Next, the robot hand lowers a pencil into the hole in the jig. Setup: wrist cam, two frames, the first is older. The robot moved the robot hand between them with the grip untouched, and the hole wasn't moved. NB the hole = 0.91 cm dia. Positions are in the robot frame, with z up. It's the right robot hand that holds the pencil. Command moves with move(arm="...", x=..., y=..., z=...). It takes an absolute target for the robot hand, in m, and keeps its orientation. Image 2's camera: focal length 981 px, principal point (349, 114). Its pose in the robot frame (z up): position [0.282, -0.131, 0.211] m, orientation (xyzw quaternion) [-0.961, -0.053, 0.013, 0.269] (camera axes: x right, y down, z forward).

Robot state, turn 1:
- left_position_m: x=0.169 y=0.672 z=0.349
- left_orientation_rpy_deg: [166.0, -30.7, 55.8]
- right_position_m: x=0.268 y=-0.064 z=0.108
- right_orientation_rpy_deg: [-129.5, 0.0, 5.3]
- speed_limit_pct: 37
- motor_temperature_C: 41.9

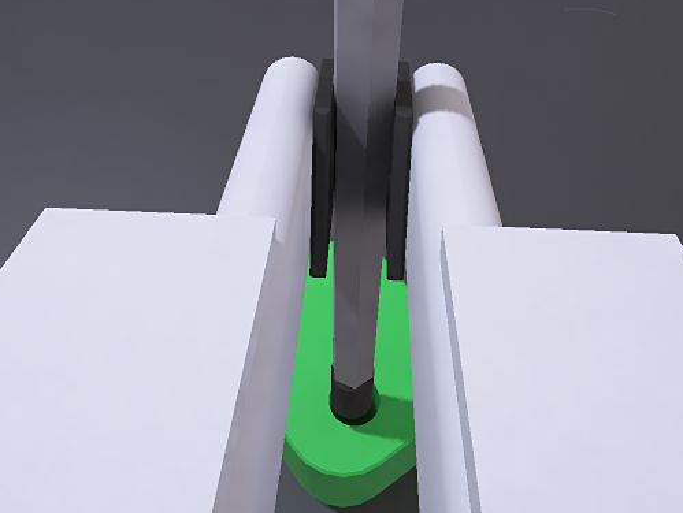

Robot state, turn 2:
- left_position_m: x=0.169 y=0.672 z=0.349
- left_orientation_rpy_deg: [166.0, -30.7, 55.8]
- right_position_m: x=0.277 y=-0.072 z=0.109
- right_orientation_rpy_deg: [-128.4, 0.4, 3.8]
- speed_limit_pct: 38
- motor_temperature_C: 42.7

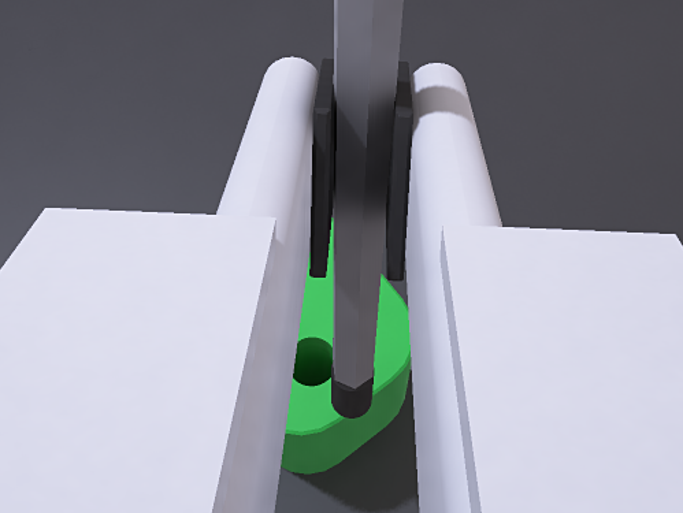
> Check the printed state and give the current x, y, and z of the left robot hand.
x=0.169 y=0.672 z=0.349

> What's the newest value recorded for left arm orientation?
[166.0, -30.7, 55.8]

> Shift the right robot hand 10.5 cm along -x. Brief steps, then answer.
Now at x=0.277 y=-0.072 z=0.109
Move by x=-0.105 y=0.000 z=0.000
x: 0.277 - 0.105 = 0.172
y: -0.072 + 0.000 = -0.072
z: 0.109 + 0.000 = 0.109
Final answer: move(arm="right", x=0.172, y=-0.072, z=0.109)
